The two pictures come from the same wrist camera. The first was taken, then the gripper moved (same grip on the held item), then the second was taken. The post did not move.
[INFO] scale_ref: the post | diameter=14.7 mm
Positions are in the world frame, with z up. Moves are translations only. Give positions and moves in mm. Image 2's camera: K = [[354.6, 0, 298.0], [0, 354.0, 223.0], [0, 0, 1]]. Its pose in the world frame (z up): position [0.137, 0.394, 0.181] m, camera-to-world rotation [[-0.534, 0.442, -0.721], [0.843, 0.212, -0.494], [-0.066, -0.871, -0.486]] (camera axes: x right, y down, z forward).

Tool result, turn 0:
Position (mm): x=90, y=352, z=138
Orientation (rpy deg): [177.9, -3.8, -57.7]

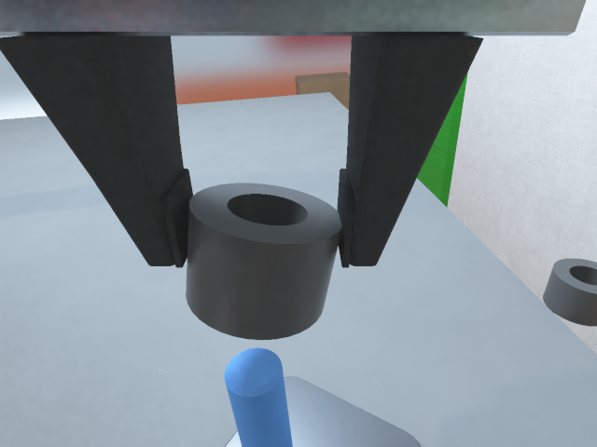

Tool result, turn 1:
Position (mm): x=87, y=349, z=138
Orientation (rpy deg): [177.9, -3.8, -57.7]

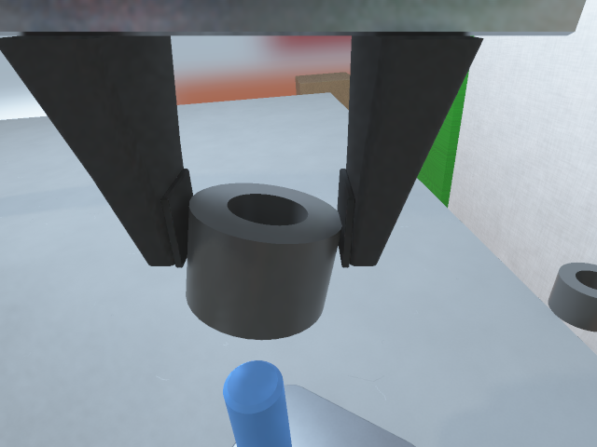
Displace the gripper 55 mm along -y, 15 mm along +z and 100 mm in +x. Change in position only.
x=100, y=-55, z=15
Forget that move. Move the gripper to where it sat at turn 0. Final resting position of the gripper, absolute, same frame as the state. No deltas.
x=90, y=352, z=138
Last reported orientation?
[177.9, -3.8, -57.7]
